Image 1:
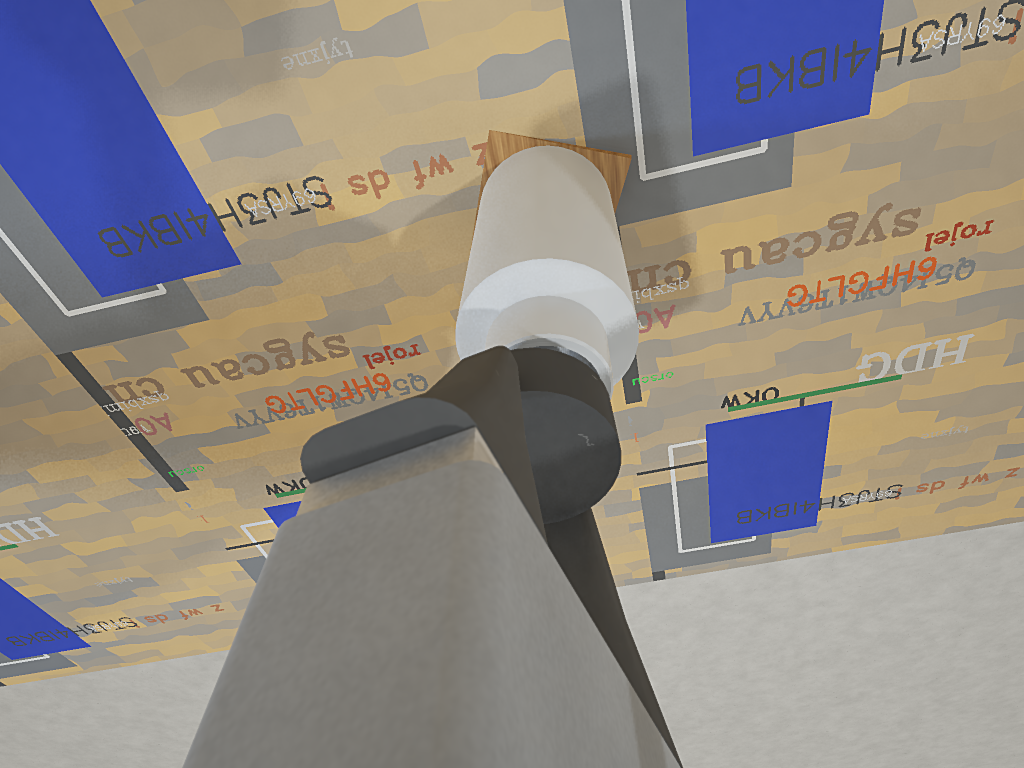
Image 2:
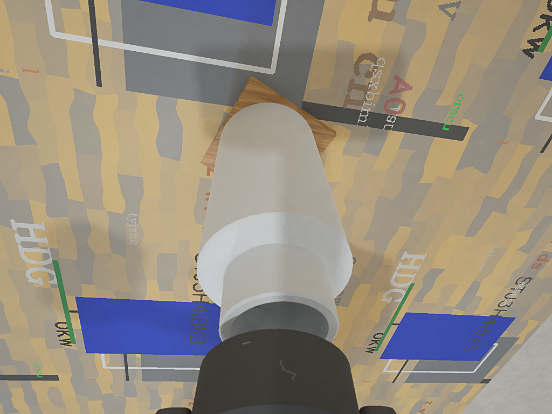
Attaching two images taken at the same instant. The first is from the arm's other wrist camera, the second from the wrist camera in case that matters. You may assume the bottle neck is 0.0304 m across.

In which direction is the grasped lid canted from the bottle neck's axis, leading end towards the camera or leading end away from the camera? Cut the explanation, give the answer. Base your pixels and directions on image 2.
away

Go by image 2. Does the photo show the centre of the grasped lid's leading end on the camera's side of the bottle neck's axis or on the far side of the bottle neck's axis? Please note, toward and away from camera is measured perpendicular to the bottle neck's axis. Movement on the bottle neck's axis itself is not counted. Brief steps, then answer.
Image 2: leading end at (275, 375), bottle neck at (279, 332)
Image 1: leading end at (530, 415), bottle neck at (546, 390)
Let g be the gap along the axis, d the offset away from image 2's camera, and s the offset to the right in image 2
s ≈ -1.6 mm
In image 2 it looks 9.3 mm out along the axis: 0.84 g + 0.54 d + 0.01 s = 9.3
In image 1 it looks -3.6 mm across the axis (right is positive): -0.92 d + 0.4 s = -3.6
Solving: g = 9.0 mm, d = 3.2 mm
=> far side
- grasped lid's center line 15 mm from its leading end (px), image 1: (532, 462)
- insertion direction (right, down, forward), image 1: [0.04, -0.62, 0.78]
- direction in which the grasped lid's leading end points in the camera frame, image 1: [0.00, -0.57, 0.82]
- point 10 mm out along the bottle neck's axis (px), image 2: (282, 372)
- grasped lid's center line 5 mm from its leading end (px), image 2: (275, 397)
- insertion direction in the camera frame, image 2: [-0.05, -0.60, 0.80]
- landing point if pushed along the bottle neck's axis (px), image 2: (273, 340)
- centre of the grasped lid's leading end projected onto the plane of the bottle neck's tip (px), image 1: (531, 389)
